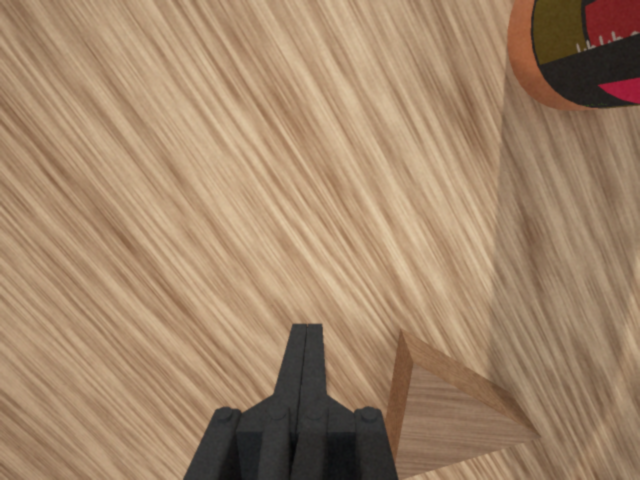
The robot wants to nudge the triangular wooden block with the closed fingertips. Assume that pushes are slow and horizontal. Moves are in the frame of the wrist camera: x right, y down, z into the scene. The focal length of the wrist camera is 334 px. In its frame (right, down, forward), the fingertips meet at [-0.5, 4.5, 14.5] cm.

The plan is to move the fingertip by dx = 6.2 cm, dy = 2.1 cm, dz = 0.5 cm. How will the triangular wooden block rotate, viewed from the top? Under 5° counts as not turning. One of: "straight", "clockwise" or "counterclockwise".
clockwise

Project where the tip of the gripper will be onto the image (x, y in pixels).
[447, 386]

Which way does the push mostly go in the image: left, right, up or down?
right
